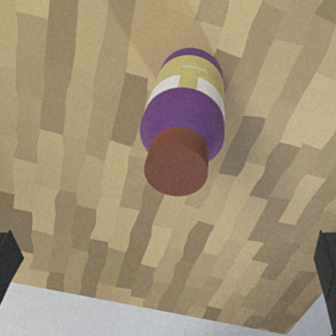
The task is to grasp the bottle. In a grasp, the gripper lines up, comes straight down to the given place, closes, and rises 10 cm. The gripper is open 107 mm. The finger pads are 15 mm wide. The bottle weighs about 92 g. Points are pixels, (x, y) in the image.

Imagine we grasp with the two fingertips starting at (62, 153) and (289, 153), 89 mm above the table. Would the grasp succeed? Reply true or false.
true
